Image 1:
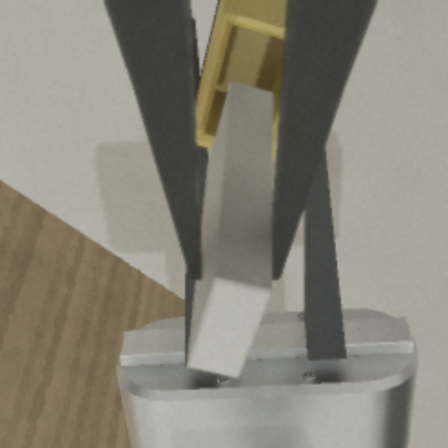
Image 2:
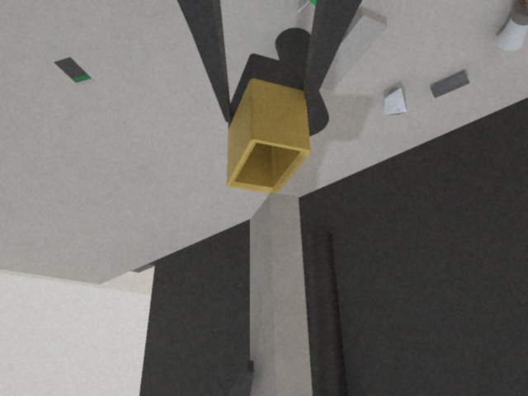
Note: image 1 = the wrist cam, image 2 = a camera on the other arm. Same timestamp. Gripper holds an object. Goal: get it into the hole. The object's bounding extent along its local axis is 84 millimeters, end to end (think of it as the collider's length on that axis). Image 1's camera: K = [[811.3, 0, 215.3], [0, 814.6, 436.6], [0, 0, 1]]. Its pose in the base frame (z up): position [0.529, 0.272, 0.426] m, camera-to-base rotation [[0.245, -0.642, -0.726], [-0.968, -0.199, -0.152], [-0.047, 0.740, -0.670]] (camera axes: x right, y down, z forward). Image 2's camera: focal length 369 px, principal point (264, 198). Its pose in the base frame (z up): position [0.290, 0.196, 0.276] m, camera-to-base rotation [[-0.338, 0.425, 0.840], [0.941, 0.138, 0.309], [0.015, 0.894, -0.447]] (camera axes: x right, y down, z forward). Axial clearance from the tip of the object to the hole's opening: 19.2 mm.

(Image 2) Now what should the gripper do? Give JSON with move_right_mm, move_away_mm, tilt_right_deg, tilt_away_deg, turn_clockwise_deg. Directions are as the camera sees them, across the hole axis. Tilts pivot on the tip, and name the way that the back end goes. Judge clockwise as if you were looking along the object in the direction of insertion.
{"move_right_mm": -2.5, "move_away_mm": 0.7, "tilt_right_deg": 0, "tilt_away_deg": 0, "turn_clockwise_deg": 0}
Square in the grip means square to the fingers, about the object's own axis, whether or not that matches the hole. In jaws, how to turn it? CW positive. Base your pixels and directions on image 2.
-15°
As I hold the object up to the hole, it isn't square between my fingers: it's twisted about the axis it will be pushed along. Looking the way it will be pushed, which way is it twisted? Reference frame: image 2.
Clockwise
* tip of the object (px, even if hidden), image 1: (239, 129)
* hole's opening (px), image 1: (249, 93)
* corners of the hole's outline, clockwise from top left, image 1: (231, 26), (300, 46), (265, 152), (203, 136)
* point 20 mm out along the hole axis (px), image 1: (247, 127)
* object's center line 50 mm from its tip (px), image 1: (233, 235)
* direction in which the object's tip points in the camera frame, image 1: [0.05, -0.75, 0.65]
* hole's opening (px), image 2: (265, 170)
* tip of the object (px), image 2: (272, 207)
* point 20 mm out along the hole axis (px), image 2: (266, 210)
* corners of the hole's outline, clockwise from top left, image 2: (256, 145), (301, 153), (273, 190), (234, 184)
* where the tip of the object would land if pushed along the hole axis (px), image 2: (271, 169)
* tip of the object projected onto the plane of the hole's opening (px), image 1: (241, 96)
